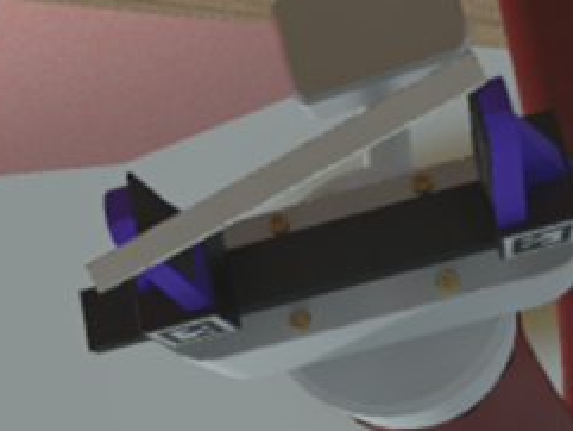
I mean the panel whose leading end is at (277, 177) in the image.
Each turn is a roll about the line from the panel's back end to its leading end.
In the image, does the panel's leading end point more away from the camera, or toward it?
Toward
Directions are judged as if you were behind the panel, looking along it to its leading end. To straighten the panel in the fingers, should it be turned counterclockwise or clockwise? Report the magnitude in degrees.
Counterclockwise, 12°
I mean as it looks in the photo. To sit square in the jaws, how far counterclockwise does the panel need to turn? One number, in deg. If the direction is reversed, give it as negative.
-12
